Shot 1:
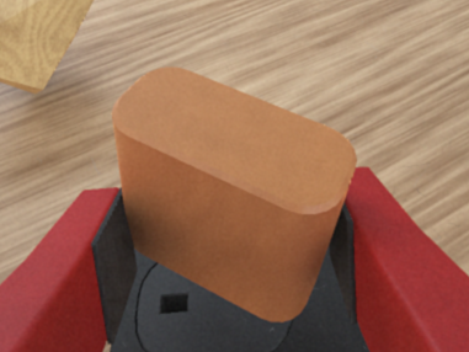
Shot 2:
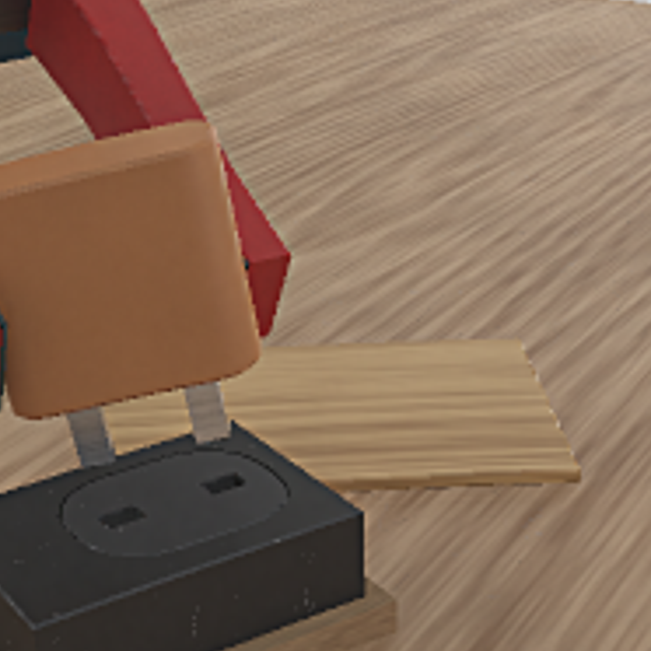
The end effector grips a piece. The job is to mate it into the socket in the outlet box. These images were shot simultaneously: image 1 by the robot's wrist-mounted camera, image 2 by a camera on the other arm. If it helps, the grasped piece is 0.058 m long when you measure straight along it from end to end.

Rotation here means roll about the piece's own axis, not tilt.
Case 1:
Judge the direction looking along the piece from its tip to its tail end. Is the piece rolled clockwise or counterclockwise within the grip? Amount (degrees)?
Counterclockwise, 30°
